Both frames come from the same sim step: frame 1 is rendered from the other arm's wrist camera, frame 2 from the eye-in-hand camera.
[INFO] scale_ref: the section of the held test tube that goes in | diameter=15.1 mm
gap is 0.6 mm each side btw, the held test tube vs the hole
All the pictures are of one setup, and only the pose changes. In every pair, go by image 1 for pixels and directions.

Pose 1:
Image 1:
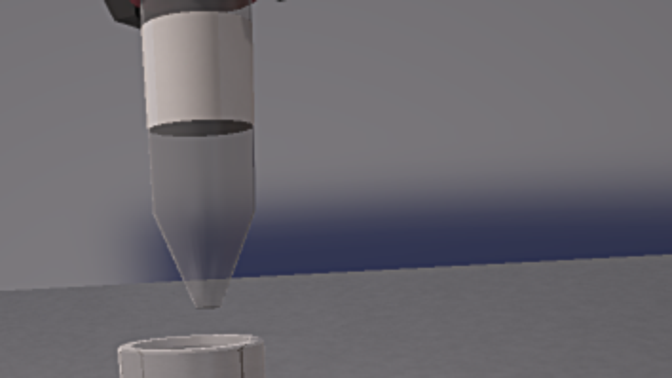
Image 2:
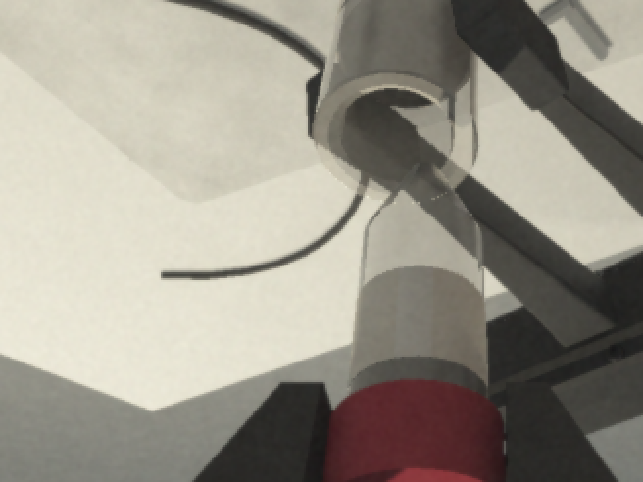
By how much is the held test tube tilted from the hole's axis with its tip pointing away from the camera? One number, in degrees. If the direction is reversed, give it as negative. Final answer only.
1
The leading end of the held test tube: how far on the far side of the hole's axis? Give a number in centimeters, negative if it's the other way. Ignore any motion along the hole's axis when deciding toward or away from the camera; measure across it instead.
-0.31
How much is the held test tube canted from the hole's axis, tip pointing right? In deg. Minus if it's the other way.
-1
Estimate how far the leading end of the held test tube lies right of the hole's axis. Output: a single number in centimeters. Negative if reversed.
0.30
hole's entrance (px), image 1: [190, 342]

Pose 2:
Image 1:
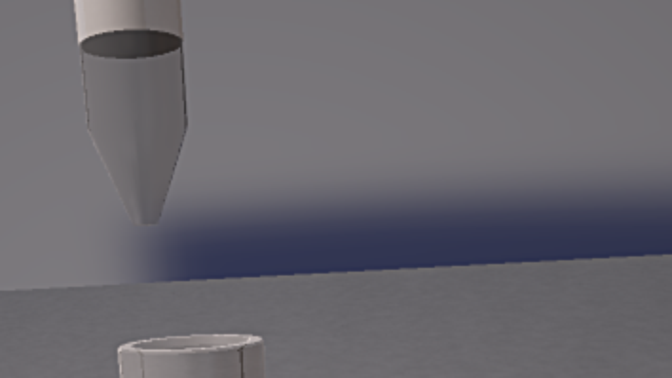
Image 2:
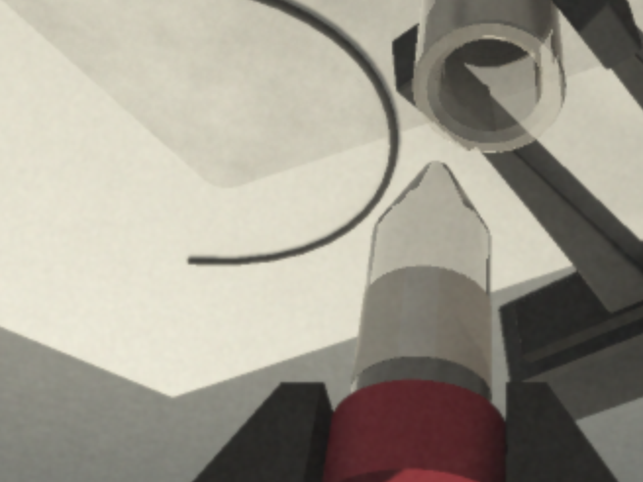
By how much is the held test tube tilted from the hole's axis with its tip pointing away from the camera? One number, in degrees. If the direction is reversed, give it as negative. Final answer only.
0
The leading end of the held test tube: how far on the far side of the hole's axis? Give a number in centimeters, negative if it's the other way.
0.43
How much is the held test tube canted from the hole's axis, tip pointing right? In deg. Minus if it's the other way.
0
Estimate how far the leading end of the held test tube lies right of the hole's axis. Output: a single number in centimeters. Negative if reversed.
-0.58
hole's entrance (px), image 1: [190, 342]
